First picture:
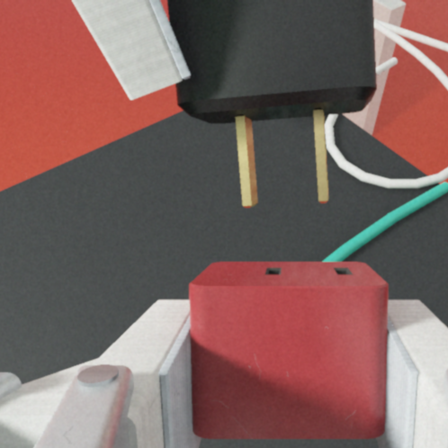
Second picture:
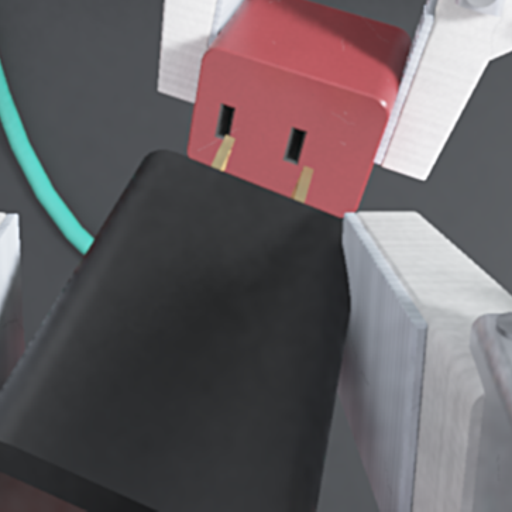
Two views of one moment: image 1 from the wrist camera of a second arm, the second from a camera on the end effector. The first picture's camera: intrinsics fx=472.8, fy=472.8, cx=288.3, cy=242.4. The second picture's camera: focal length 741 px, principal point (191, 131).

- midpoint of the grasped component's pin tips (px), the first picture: (287, 204)
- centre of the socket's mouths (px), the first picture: (308, 271)
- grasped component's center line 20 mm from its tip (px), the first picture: (278, 83)
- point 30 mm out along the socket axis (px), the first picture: (308, 102)
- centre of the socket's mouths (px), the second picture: (259, 134)
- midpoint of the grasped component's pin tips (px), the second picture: (263, 166)
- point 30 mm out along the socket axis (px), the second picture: (196, 250)
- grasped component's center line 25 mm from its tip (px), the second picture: (221, 277)
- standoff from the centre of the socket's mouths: 12.3 mm
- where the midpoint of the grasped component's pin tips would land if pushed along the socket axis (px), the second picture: (285, 123)
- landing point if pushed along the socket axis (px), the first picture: (287, 274)
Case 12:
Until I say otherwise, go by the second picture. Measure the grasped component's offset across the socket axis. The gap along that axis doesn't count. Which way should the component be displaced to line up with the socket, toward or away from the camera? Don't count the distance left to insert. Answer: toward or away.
away
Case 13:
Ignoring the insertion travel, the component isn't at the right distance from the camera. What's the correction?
Move it farther from the camera.
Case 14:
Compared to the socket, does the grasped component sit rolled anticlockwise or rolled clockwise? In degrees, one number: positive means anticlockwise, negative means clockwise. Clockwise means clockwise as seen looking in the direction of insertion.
-6.1
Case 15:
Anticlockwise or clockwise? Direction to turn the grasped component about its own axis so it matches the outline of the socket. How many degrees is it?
6.1° anticlockwise
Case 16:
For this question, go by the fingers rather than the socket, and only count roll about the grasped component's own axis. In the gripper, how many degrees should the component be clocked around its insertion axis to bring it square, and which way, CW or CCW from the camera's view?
13.8° CCW
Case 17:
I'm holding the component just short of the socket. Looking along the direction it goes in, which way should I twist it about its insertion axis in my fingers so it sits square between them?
Counterclockwise
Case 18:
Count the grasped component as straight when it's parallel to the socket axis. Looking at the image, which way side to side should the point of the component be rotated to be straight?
Right
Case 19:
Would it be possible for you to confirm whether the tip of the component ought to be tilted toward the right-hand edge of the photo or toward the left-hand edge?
It ought to be tilted toward the right-hand edge.
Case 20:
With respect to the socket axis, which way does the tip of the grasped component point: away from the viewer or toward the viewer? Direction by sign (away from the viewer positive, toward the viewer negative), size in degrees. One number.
3.0
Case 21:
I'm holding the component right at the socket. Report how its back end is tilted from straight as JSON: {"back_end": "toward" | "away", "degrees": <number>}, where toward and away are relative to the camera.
{"back_end": "toward", "degrees": 3.0}
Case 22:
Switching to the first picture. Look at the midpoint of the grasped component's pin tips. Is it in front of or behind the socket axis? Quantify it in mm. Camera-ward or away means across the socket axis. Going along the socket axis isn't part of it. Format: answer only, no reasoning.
4.0 mm in front
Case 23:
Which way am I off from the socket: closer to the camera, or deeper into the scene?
Closer to the camera.
